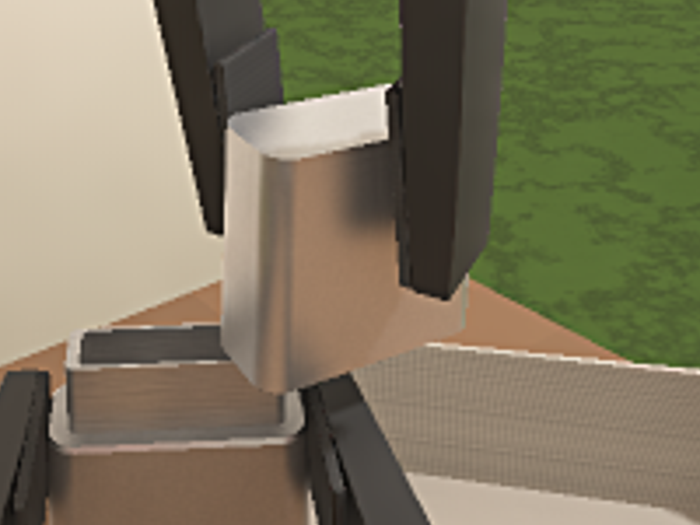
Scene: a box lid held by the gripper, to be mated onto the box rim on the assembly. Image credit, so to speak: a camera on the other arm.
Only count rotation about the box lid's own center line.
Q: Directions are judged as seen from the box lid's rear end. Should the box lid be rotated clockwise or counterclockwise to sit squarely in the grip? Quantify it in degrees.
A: Counterclockwise, 27°

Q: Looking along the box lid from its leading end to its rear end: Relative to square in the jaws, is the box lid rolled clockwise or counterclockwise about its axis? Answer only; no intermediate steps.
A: Counterclockwise
